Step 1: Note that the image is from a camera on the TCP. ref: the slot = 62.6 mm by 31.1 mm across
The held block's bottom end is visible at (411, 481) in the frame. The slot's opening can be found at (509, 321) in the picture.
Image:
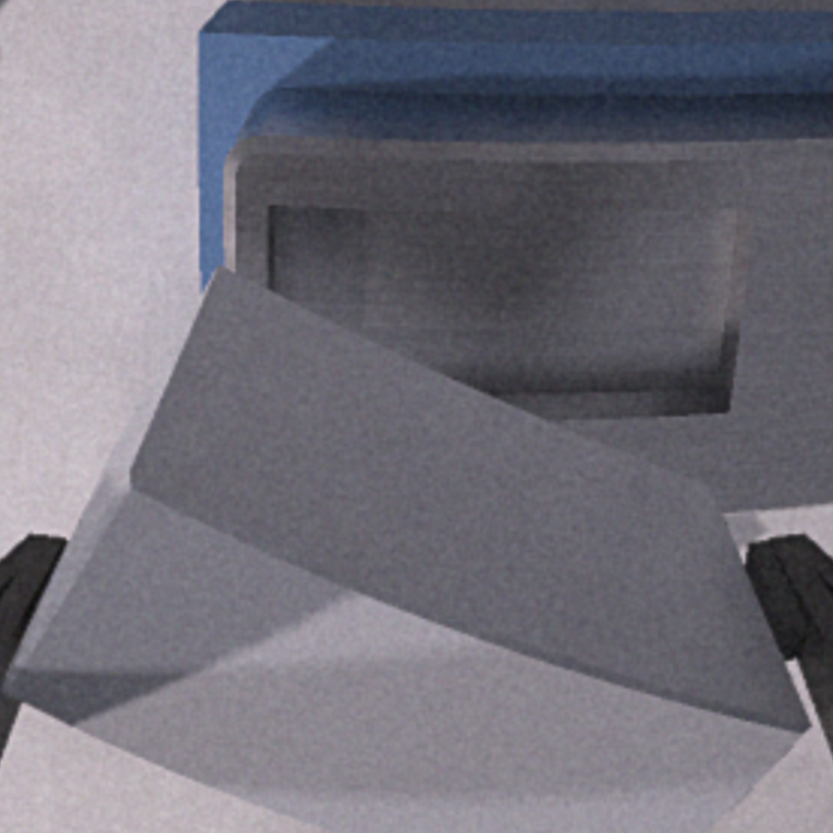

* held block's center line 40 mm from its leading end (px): (408, 735)
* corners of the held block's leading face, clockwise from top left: (223, 269), (701, 485), (575, 646), (118, 451)
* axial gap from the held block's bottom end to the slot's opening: 30.0 mm
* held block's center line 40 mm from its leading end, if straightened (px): (409, 737)
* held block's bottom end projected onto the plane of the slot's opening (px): (412, 358)
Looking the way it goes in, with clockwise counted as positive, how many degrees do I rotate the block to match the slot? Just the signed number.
-27.0
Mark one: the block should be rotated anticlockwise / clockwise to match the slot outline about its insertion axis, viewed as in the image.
anticlockwise
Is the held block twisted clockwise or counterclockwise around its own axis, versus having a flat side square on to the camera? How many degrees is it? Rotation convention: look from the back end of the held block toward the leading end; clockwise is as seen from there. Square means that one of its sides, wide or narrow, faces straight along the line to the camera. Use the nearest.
clockwise, 28.0°
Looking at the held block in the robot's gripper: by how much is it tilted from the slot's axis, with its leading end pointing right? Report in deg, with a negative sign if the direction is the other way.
+0.1
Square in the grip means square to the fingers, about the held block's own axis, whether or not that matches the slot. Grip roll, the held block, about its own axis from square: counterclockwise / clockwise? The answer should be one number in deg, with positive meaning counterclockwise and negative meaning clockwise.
-28.7
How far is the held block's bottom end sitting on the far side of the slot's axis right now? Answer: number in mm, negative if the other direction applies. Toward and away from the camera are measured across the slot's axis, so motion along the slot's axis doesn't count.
+4.6
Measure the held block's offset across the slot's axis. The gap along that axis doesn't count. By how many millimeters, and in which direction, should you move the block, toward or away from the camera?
4.6 mm toward the camera
